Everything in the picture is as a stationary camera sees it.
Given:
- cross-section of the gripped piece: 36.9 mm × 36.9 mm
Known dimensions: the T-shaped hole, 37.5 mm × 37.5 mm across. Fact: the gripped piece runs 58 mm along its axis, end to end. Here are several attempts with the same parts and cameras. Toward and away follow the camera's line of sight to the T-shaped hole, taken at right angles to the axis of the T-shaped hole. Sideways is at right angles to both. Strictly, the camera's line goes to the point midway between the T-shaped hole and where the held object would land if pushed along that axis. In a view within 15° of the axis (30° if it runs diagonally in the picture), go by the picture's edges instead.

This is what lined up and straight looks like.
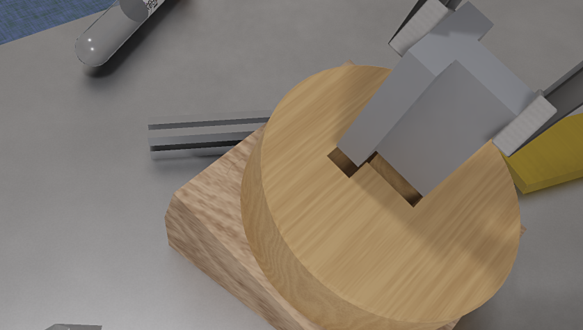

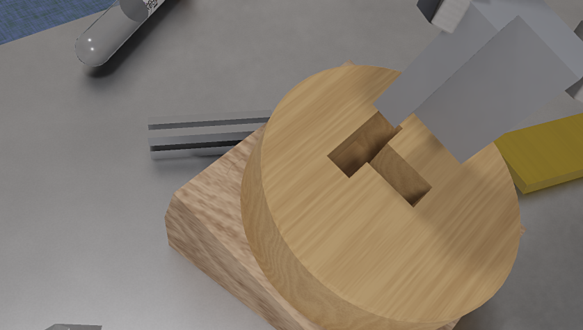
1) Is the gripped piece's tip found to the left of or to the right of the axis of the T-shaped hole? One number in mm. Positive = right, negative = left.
0.8

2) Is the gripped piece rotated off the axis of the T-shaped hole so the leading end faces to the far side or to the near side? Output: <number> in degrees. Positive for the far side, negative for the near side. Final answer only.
0

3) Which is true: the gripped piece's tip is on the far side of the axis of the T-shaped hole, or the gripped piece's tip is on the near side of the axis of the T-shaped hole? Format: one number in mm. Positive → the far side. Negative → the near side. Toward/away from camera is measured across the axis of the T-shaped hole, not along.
7.4

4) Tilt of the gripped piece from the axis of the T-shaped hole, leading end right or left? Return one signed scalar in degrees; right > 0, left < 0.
-4

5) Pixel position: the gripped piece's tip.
(435, 117)

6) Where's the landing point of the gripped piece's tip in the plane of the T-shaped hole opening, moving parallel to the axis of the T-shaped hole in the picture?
(400, 154)
